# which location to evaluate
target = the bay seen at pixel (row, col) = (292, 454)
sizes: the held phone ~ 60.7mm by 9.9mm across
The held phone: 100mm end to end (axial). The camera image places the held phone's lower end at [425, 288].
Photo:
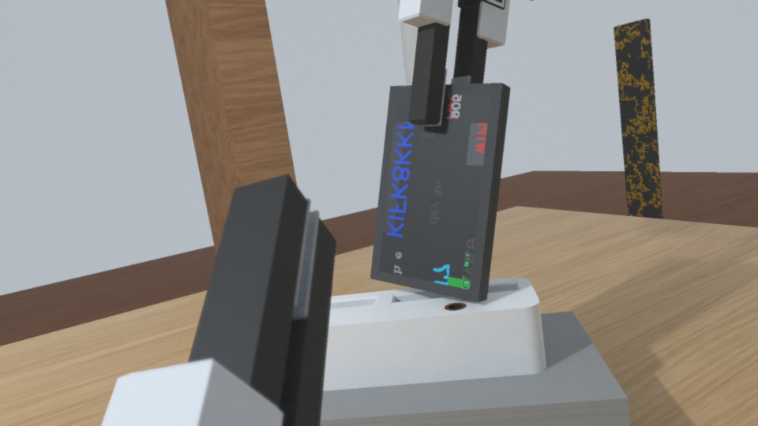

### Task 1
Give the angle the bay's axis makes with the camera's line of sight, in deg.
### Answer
71°
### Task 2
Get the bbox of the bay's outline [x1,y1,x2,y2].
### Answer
[392, 282, 518, 302]
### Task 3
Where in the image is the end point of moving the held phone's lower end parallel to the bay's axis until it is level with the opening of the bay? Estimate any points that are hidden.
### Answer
[427, 299]
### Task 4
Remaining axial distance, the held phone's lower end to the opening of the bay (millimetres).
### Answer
5 mm
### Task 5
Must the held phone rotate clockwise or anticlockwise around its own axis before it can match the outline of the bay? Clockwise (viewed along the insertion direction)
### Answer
Anticlockwise
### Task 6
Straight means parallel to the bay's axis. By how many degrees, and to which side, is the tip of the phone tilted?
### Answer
14° to the left
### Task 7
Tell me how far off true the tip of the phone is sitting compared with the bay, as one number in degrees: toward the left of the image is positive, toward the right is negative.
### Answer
14°
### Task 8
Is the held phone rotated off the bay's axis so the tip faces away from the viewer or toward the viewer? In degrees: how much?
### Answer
Toward, 8°
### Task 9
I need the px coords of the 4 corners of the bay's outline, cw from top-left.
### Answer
[394, 294], [515, 282], [518, 289], [392, 302]
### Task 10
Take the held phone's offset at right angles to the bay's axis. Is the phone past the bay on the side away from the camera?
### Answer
No
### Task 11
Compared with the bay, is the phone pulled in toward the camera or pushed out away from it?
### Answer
Pulled in
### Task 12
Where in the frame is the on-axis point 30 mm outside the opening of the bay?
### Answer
[447, 234]
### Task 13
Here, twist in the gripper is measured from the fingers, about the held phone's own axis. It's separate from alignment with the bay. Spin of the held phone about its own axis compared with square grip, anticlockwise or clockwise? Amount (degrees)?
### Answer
Anticlockwise, 19°
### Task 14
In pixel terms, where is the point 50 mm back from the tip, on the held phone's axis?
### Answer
[436, 187]
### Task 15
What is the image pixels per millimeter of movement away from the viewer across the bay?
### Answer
0.7
